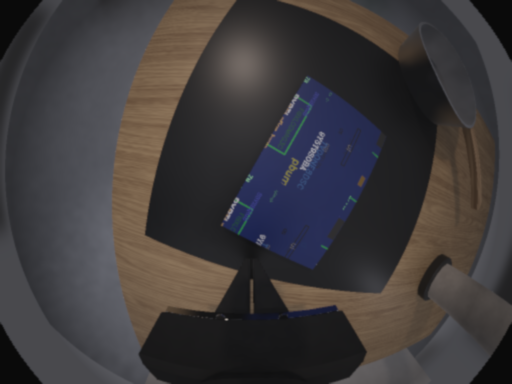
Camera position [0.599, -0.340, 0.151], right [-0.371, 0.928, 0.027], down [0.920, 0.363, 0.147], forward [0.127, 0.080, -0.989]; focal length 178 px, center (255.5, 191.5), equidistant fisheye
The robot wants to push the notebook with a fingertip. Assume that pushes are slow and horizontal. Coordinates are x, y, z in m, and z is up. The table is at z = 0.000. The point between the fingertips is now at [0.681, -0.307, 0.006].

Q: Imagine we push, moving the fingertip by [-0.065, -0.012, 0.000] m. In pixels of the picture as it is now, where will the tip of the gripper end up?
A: [266, 194]

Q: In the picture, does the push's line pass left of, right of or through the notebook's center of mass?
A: Left of it

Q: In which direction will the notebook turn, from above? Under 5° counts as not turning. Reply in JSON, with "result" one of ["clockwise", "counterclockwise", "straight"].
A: {"result": "clockwise"}

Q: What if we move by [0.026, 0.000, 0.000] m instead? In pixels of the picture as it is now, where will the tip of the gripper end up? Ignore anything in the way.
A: [241, 283]

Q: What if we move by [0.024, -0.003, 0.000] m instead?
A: [239, 281]

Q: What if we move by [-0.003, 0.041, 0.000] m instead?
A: [291, 272]

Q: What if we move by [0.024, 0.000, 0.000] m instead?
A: [242, 282]
